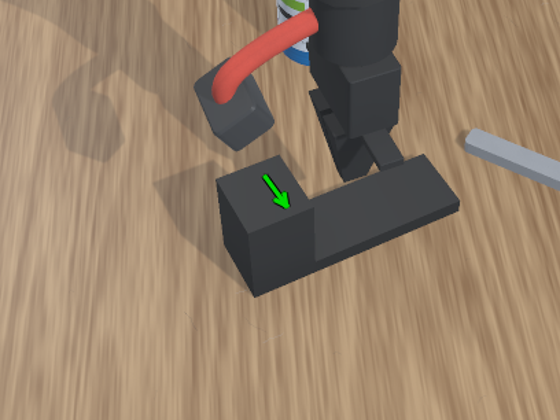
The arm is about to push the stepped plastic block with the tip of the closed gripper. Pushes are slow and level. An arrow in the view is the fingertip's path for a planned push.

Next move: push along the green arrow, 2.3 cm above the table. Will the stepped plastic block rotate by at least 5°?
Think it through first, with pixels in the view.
The push goes from (265, 176) to (286, 205).
In the view, it goes mostly down.
The center of mass is at (299, 221).
The push's line passes through the center of mass.
Pushing down, through the center of mass, slides it with almost no turn.
Answer: No
